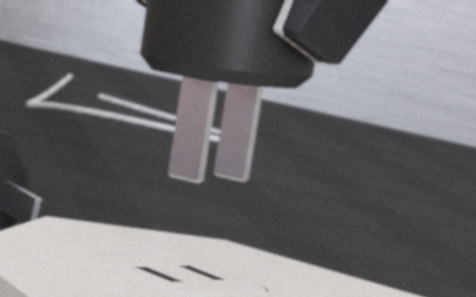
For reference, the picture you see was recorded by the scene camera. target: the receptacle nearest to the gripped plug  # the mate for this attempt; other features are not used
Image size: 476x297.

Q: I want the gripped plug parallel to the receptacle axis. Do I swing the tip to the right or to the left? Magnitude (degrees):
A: 6° left
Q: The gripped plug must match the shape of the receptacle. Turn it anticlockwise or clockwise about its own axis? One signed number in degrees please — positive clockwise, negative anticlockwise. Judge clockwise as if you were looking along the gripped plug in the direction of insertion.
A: -2
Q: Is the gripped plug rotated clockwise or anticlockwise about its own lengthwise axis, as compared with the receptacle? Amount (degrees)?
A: 2° clockwise
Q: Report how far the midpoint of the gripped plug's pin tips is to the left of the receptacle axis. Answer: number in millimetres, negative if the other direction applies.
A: -0.5
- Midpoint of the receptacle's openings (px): (180, 273)
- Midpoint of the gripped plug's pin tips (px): (208, 179)
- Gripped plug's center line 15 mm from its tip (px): (222, 90)
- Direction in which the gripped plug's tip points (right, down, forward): [-0.12, 0.96, 0.26]
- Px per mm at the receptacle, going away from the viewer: 1.1
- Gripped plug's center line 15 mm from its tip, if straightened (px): (231, 91)
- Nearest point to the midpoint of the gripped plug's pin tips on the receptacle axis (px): (205, 178)
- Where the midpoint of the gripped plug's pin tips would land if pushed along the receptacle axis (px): (183, 273)
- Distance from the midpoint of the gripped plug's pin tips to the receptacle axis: 0.8 mm
